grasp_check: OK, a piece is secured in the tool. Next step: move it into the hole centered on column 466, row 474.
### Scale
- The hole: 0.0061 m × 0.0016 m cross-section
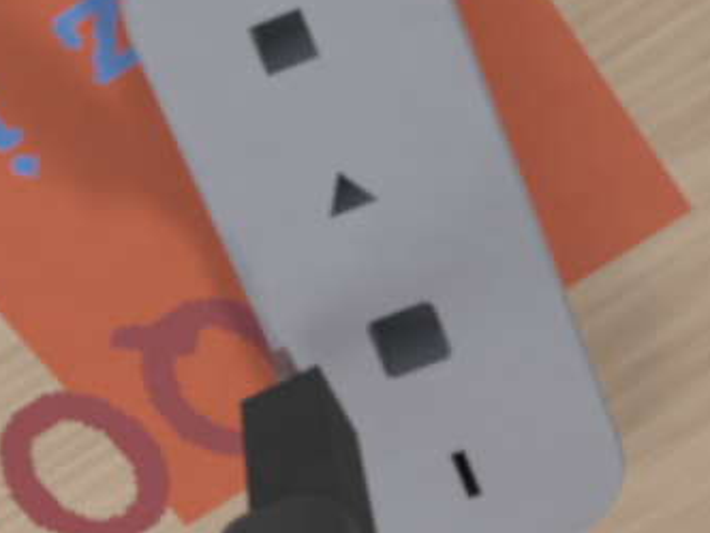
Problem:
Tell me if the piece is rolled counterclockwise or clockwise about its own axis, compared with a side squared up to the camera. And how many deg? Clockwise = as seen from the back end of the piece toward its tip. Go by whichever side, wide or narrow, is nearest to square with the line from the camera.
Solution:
20 degrees counterclockwise
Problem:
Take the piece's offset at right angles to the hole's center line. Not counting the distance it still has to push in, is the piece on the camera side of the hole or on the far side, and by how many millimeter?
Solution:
On the camera side, 18 mm.
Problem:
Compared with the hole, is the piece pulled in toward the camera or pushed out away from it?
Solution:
Pulled in
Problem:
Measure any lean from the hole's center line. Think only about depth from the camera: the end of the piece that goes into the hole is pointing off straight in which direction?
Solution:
Away from the camera
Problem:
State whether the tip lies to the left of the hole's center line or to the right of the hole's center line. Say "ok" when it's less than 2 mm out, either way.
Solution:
Left
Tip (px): [292, 370]
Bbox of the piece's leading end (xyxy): [272, 344, 311, 396]
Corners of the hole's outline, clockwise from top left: [449, 454], [463, 449], [482, 494], [468, 499]
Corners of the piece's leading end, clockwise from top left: [272, 350], [285, 344], [311, 390], [299, 396]
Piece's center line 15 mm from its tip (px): [304, 455]
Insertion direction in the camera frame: [-0.06, -0.34, 0.94]
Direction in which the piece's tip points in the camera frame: [-0.05, -0.30, 0.95]
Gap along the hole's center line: 3 mm
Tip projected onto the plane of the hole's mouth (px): [289, 356]
